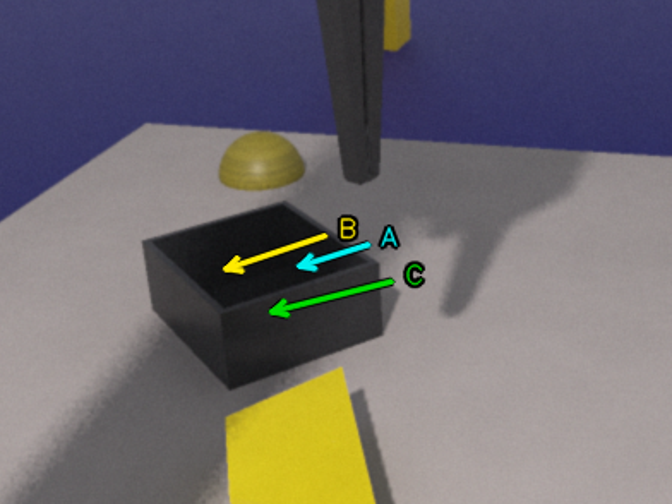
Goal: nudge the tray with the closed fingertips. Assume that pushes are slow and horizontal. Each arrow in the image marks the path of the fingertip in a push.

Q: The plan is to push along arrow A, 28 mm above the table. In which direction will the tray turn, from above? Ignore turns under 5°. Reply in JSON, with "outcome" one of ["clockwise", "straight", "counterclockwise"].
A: {"outcome": "straight"}
